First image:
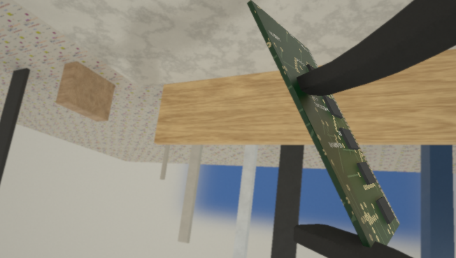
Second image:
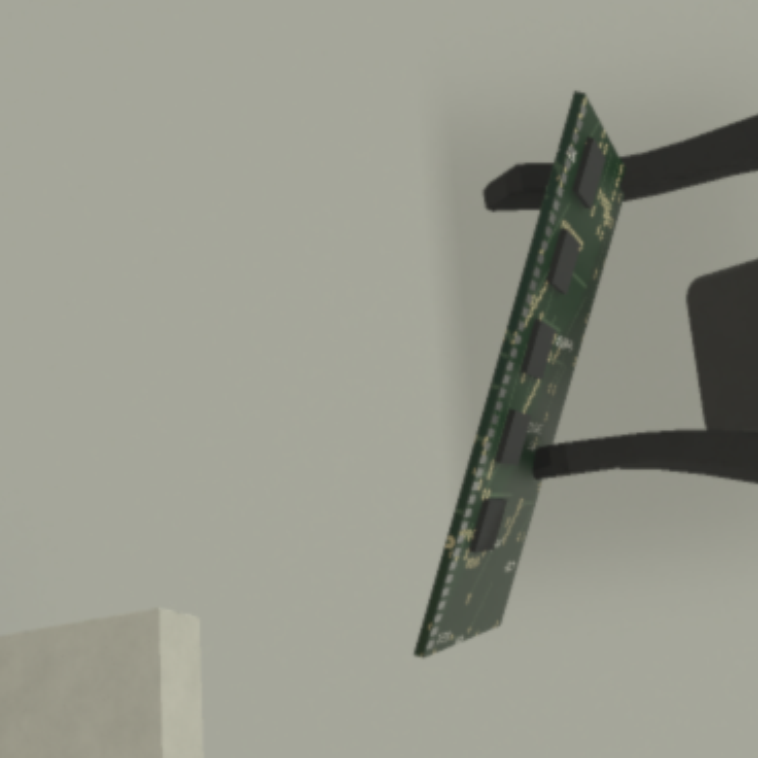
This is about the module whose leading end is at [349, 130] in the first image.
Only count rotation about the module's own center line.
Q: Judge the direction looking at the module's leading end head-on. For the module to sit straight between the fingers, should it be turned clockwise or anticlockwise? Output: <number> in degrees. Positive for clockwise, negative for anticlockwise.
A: -25.6

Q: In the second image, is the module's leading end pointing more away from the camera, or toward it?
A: toward

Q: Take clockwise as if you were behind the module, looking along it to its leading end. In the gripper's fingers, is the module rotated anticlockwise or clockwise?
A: anticlockwise
